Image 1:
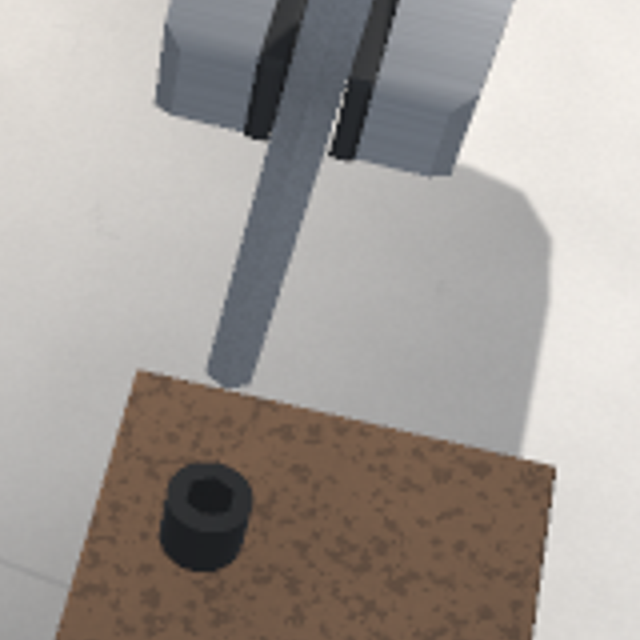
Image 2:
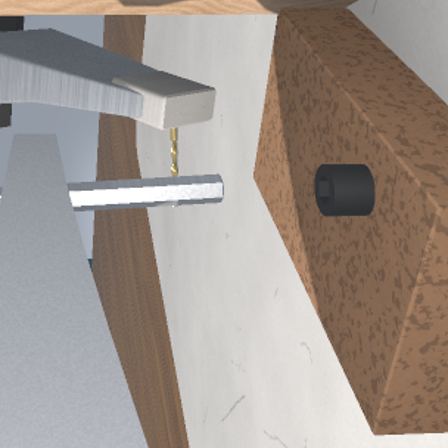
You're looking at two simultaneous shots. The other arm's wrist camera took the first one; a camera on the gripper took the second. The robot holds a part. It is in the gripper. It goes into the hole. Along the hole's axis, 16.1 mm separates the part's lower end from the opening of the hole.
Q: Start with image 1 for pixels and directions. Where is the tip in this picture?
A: (230, 371)
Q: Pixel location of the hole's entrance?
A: (210, 496)
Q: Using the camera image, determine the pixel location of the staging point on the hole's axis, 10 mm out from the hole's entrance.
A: (226, 423)
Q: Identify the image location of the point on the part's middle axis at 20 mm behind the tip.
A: (288, 175)
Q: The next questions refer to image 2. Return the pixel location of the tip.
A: (221, 188)
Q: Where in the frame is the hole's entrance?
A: (324, 190)
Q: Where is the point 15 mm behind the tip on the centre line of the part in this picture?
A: (123, 194)
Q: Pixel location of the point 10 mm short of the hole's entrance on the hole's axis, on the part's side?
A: (260, 191)
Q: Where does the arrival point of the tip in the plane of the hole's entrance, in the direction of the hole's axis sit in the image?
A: (324, 186)
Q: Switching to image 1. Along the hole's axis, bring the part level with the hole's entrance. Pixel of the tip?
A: (202, 494)
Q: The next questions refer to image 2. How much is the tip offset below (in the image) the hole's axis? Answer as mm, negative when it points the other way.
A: -0.6
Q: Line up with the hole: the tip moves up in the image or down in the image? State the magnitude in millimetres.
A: 0.6 mm down
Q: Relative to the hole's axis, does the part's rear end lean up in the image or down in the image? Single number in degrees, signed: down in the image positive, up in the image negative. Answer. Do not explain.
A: 2
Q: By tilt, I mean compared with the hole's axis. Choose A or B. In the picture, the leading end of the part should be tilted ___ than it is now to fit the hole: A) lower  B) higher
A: A
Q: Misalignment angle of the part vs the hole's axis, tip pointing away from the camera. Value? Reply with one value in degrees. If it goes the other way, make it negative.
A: -2
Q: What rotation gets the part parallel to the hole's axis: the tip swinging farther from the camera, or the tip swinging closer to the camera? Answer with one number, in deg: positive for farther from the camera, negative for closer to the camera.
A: 2
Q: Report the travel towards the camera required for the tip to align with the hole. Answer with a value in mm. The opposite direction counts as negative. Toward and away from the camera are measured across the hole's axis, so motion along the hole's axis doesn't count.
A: -0.4
